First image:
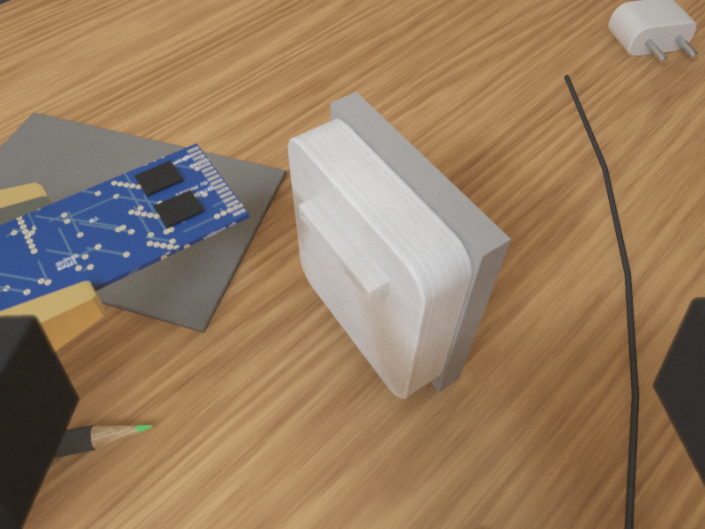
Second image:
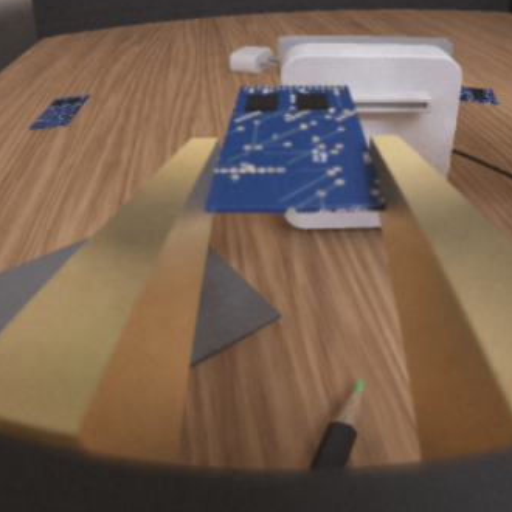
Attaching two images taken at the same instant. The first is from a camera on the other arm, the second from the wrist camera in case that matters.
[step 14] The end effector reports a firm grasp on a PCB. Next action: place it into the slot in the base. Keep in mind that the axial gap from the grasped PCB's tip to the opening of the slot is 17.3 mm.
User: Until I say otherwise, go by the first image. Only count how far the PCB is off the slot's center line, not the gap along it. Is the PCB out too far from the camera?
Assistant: Yes

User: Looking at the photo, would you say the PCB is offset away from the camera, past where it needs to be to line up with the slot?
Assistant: Yes

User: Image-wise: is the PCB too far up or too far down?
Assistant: Too far up

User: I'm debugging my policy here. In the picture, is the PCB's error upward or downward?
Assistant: Upward

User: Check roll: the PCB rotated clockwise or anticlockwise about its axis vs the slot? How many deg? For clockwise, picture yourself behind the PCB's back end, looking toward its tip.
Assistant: 0°
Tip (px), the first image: [222, 178]
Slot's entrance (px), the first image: [332, 252]
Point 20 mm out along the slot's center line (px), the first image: [272, 283]
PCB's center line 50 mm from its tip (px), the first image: [52, 254]
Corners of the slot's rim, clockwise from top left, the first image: [301, 212], [365, 291], [365, 295], [301, 217]
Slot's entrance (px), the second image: [381, 105]
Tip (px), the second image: [294, 87]
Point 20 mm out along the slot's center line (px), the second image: [392, 127]
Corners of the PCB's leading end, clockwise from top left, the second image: [240, 86], [347, 84], [347, 89], [240, 91]
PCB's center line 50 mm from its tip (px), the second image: [295, 164]
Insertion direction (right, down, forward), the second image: [-0.01, -0.47, 0.88]
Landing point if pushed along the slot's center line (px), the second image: [293, 71]
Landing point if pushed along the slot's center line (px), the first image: [273, 155]

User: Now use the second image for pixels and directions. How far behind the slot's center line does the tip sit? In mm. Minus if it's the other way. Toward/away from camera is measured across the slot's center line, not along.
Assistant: -21.6

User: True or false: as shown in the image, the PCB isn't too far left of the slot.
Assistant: False

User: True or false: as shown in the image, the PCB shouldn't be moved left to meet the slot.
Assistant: True
